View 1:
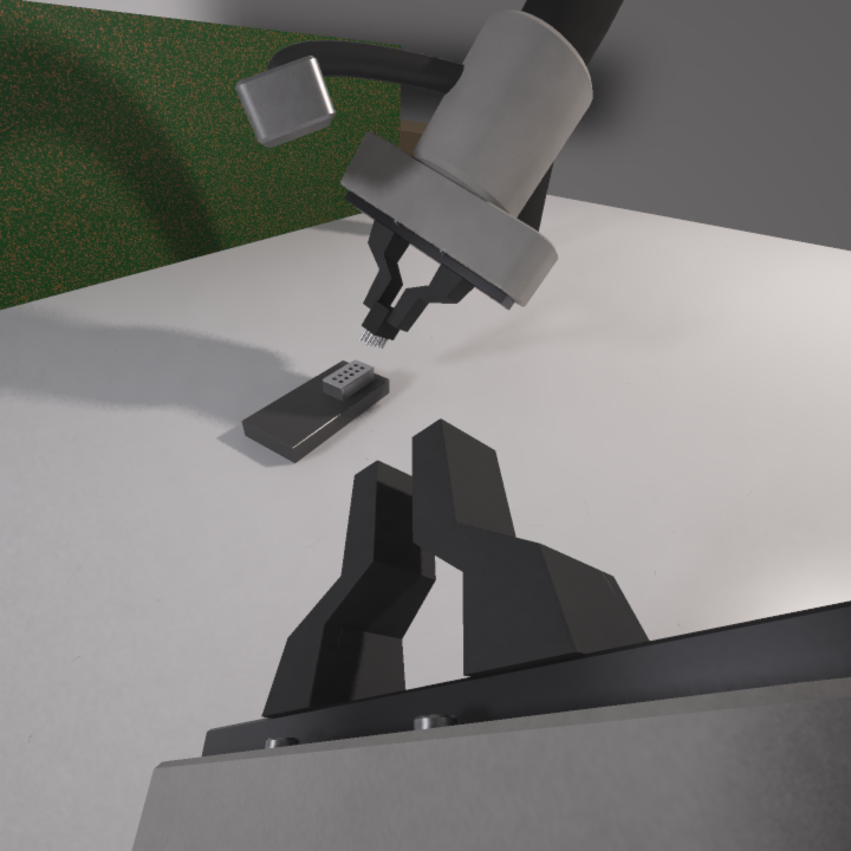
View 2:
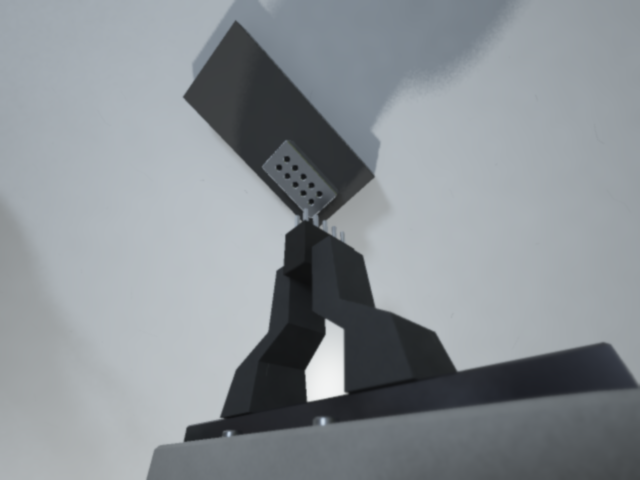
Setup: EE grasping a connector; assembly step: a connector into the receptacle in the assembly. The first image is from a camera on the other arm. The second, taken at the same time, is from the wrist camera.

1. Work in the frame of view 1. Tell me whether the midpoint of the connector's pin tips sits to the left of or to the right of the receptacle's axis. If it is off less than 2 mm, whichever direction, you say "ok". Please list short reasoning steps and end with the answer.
Leading end at [371, 344], receptacle at [348, 373]
Gap along the axis ≈ 13.0 mm
Pushed straight in, it lands at [371, 362]
Its miss has a component of 23.0 px to the right
Scale that way ≈ 1.57 px/mm
Offset = 23.0 / 1.57 = 14.6 mm
So: Right

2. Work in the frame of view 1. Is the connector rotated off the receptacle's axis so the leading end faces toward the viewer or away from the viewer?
Toward

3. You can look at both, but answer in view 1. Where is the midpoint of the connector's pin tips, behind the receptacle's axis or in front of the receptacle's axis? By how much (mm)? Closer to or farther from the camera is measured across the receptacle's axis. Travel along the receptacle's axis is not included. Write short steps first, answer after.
View 1: leading end at [371, 344], receptacle at [348, 373]
View 2: leading end at [320, 225], receptacle at [299, 180]
Let g be the gap along the axis, d the offset away from view 1's camera, and s the offset to the right in view 1
s ≈ 14.6 mm
In view 1 it looks 17.7 mm out along the axis: 0.85 g + 0.52 d - 0.02 s = 17.7
In view 2 it looks 0.7 mm out along the axis: 0.26 g - 0.8 d + 0.54 s = 0.7
Solving: g = 13.1 mm, d = 13.2 mm
So: Behind, 13.2 mm

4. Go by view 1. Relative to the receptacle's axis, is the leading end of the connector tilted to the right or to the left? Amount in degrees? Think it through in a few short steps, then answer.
Leading end at [371, 344]
20 mm back along its center line: [387, 317]
If it were straight, that would be at [370, 314]
The difference has a component of 17.2 px to the right
At about 1.62 px/mm, that's 17.2 / 1.62 = 10.6 mm
Its tail end leans asin(10.6 / 20) = 32° that way, so its leading end points to the left
So: Left, 32 deg
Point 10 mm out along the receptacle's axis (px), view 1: [348, 359]
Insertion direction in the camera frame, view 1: [-0.06, 0.79, 0.61]
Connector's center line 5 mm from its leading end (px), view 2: [320, 234]
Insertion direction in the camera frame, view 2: [0.16, -0.32, 0.93]
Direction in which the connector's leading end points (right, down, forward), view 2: [-0.03, -0.79, 0.61]
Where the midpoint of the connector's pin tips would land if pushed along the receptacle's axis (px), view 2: [325, 217]
